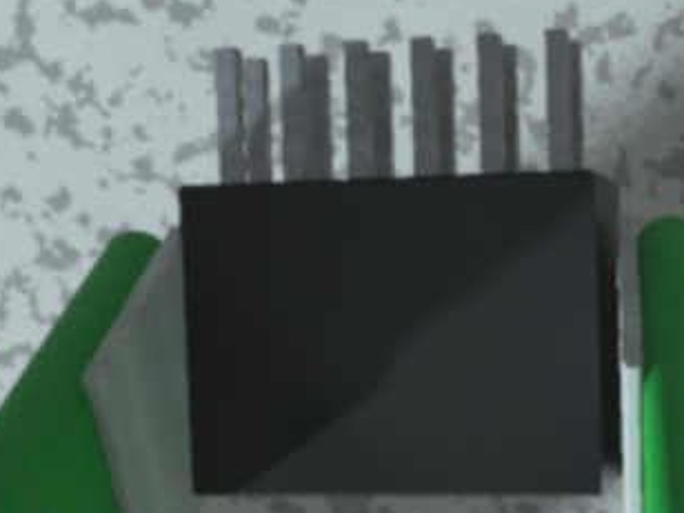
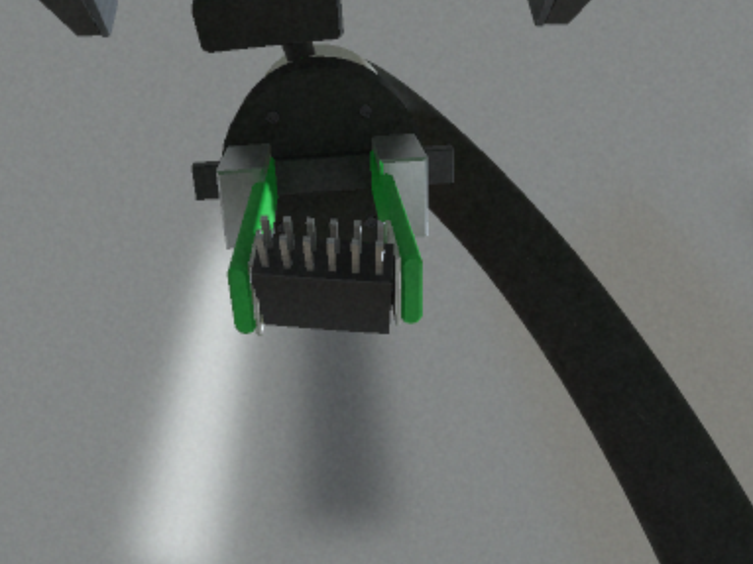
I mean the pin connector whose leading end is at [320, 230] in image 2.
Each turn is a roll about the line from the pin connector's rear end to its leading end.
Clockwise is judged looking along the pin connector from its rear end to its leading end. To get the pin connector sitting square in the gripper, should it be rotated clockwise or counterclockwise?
clockwise
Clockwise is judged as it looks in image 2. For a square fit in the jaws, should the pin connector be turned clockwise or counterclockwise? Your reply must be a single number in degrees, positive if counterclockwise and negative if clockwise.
9.2
